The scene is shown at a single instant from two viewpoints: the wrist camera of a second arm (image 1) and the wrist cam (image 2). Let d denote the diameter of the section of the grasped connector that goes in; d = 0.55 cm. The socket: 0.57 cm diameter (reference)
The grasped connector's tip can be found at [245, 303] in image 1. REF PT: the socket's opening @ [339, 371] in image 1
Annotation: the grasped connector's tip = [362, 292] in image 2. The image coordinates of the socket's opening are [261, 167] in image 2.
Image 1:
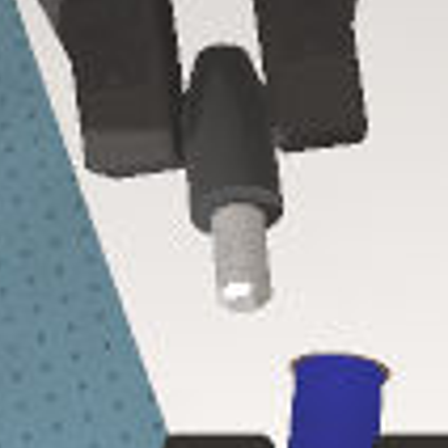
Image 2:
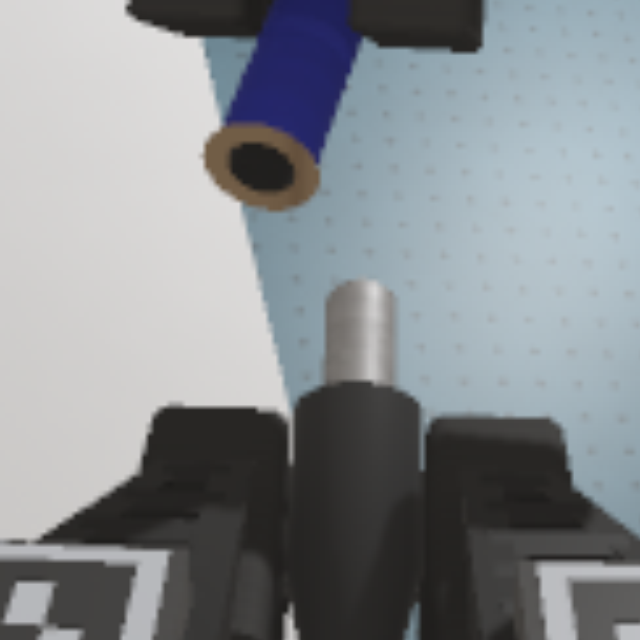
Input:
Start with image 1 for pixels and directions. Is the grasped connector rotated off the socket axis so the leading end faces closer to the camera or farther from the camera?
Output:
Closer

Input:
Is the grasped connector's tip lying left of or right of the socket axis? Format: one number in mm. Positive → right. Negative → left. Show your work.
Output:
Leading end at [245, 303], socket at [339, 371]
Gap along the axis ≈ 7.9 mm
Pushed straight in, it lands at [237, 377]
Its miss has a component of 101.6 px left
Scale that way ≈ 10.37 px/mm
Offset = 101.6 / 10.37 = 9.8 mm
=> -9.8

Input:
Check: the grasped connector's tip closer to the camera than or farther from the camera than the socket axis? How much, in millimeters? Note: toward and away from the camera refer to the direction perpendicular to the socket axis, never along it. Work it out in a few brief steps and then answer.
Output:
Image 1: leading end at [245, 303], socket at [339, 371]
Image 2: leading end at [362, 292], socket at [261, 167]
Let g be the gap along the axis, d the offset away from image 1's camera, and s the offset to the right in image 1
s ≈ -9.8 mm
In image 1 it looks 5.9 mm out along the axis: 0.94 g - 0.35 d - 0.01 s = 5.9
In image 2 it looks 6.2 mm out along the axis: 0.75 g + 0.61 d + 0.26 s = 6.2
Solving: g = 7.9 mm, d = 4.6 mm
=> 4.6 mm farther

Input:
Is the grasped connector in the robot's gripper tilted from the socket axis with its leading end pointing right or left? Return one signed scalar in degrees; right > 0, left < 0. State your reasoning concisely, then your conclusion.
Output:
Leading end at [245, 303]
30 mm back along its center line: [222, 71]
If it were straight, that would be at [276, 52]
The difference has a component of 52.0 px left
At about 9.06 px/mm, that's 52.0 / 9.06 = 5.7 mm
Its tail end leans asin(5.7 / 30) = 11° that way, so its leading end points right
=> 11
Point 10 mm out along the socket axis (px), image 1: [348, 276]
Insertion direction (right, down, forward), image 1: [-0.09, 0.93, -0.36]
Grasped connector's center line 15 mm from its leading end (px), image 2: [356, 462]
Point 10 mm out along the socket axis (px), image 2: [226, 259]
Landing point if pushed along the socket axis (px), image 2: [384, 219]

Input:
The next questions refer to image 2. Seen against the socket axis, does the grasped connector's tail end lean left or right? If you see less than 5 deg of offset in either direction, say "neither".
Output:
Right

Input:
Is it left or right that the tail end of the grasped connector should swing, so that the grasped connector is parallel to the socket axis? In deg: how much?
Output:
13 deg left
